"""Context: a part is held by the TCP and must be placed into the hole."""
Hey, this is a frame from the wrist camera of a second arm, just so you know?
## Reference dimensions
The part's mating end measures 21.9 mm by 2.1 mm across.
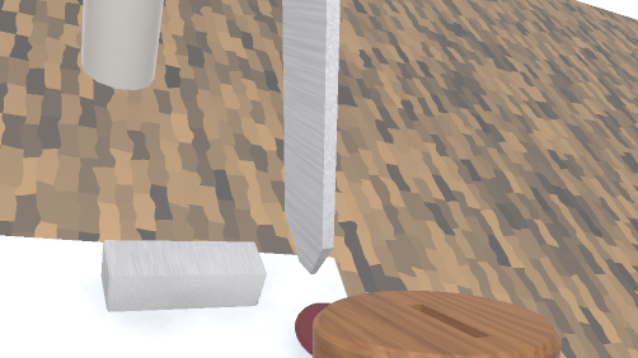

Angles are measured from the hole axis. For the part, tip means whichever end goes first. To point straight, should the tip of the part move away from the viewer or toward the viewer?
toward
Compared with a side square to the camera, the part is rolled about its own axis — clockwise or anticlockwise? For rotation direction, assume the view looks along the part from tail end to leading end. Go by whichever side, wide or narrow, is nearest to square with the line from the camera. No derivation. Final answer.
Anticlockwise
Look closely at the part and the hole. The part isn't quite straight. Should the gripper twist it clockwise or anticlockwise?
anticlockwise
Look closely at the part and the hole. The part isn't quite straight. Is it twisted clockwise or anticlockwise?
clockwise
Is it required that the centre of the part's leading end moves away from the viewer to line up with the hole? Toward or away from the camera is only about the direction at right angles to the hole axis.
No
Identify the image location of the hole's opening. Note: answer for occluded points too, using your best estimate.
(446, 319)
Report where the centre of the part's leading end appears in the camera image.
(307, 267)
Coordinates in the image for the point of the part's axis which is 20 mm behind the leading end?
(307, 165)
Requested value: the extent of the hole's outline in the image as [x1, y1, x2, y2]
[407, 304, 490, 338]
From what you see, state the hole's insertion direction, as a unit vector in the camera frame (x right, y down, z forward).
[-0.05, 0.96, 0.29]
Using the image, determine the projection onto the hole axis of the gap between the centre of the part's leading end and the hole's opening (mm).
7.6 mm
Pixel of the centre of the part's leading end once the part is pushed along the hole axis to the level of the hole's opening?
(306, 304)
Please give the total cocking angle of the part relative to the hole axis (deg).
11 deg
